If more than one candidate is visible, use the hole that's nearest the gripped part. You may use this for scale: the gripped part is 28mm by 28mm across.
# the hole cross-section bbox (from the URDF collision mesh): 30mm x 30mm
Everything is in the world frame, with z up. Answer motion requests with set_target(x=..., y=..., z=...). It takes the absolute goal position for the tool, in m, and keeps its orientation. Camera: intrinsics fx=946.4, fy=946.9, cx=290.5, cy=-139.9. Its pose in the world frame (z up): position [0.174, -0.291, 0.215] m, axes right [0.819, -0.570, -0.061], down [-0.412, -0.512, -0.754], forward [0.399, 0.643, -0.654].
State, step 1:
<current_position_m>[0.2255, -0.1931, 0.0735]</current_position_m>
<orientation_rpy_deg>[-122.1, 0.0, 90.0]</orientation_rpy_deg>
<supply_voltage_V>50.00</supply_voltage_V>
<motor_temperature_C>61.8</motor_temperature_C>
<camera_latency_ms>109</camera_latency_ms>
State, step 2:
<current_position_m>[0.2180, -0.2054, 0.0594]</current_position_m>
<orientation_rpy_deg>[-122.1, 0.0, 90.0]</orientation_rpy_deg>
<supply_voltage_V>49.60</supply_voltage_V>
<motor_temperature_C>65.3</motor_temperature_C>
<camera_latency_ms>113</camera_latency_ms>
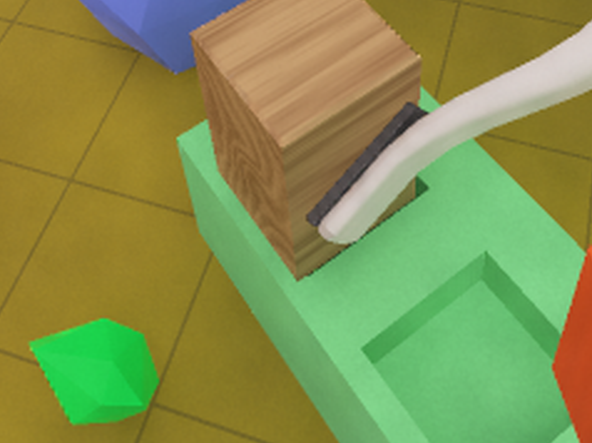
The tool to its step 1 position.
set_target(x=0.2255, y=-0.1931, z=0.0735)
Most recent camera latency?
113 ms
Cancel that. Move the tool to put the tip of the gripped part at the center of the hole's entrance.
set_target(x=0.2218, y=-0.2035, z=0.0572)
